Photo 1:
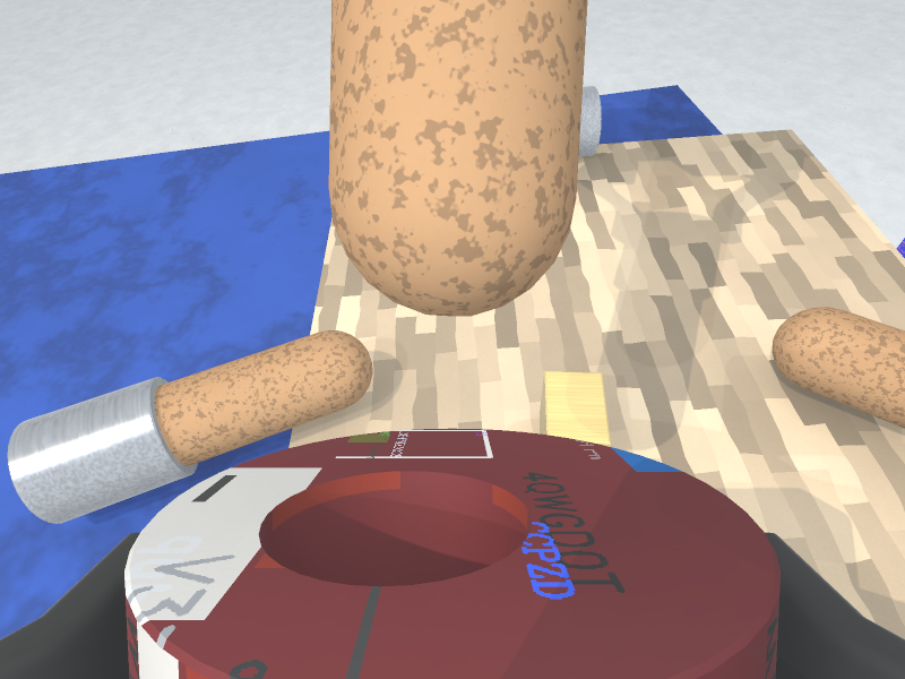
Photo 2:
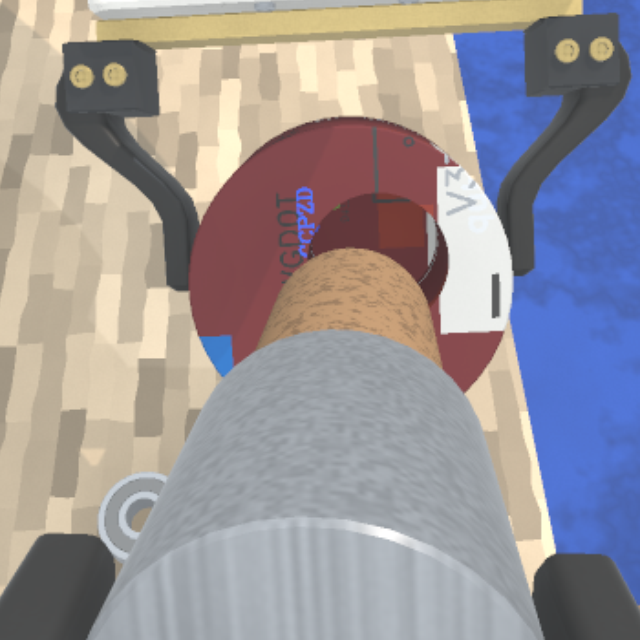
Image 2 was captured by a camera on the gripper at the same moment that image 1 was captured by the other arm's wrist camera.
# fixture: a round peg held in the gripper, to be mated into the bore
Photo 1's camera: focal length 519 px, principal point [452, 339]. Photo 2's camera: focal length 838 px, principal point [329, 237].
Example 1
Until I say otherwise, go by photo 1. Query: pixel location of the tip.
[448, 315]
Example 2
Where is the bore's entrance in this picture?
[398, 514]
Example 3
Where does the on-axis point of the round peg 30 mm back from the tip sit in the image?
[456, 80]
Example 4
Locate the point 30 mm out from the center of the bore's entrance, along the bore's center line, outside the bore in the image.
[396, 285]
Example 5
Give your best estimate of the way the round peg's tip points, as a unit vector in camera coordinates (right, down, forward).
[-0.04, 1.00, 0.09]
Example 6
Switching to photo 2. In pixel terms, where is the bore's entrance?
[378, 262]
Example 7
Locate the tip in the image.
[353, 305]
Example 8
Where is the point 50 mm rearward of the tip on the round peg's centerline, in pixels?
[345, 396]
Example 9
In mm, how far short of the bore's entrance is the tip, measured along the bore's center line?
26.1 mm
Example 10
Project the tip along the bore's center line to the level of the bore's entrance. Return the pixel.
[351, 274]
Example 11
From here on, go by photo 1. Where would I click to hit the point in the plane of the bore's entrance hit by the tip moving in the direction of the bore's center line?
[448, 506]
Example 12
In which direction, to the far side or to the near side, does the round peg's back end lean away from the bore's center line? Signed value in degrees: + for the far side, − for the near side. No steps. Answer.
-1
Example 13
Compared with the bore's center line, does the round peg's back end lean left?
no
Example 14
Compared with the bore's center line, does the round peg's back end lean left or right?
right
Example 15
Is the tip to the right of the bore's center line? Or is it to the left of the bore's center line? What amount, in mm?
right, 6.6 mm
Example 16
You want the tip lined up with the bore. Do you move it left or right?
left
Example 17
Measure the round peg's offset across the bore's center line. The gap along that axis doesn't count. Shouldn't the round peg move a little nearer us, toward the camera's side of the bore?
Yes
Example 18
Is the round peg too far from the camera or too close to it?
Too far from the camera, by 2.2 mm.
